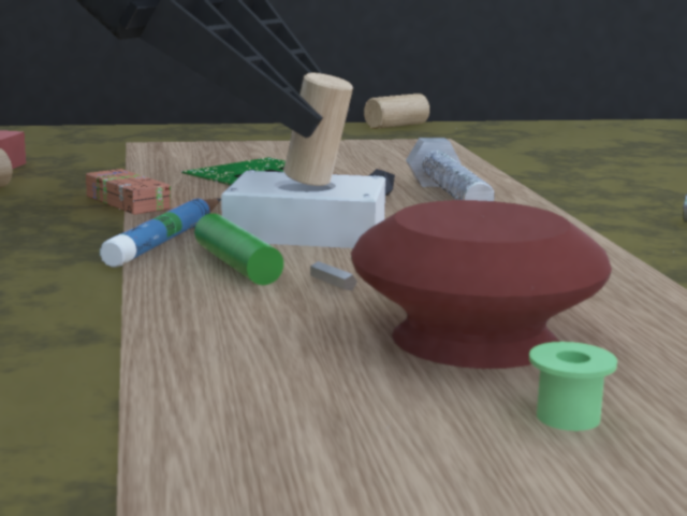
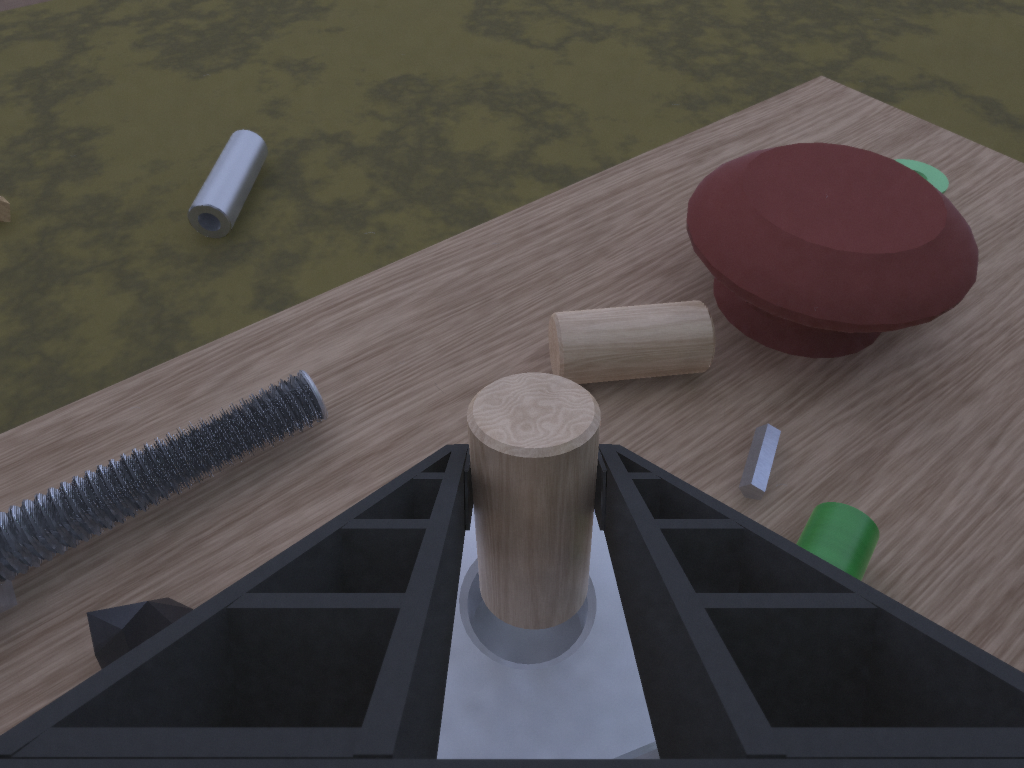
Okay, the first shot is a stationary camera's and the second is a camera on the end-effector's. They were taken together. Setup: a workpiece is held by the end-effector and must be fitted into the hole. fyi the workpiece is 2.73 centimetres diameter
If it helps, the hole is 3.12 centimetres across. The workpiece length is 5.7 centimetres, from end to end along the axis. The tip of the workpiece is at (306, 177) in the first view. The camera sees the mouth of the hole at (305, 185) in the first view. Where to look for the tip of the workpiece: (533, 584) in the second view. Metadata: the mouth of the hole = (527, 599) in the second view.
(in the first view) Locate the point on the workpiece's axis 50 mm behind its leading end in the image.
(326, 92)
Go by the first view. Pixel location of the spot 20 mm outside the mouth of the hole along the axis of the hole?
(305, 150)
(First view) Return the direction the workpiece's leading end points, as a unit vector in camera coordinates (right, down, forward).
[-0.23, 0.91, 0.34]
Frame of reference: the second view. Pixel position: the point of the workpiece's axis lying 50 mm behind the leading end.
(533, 433)
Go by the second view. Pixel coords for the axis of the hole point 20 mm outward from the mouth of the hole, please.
(529, 563)
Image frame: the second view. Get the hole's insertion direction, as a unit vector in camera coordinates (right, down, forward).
[0.00, 0.66, 0.75]
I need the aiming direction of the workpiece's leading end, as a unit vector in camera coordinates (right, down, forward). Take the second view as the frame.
[0.02, 0.81, 0.59]
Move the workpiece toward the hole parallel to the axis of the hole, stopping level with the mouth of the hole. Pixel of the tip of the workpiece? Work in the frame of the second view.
(533, 592)
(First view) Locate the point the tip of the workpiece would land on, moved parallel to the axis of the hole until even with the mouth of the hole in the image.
(306, 186)
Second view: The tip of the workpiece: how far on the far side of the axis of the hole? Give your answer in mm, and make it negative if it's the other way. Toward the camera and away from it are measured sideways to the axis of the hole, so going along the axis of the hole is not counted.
2
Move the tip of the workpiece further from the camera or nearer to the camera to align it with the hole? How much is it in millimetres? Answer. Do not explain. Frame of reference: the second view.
nearer, 2 mm
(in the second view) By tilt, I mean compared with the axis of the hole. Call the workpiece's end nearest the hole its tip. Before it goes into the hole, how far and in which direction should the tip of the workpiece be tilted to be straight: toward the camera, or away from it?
13° away from the camera
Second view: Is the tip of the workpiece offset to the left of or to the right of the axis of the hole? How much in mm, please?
right, 1 mm
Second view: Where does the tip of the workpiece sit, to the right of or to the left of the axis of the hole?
right
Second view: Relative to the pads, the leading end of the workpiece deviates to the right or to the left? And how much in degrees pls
right, 1°
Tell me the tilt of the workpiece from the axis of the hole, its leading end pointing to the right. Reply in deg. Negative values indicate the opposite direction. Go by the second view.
2
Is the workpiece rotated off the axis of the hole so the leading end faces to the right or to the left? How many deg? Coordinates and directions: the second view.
right, 2°
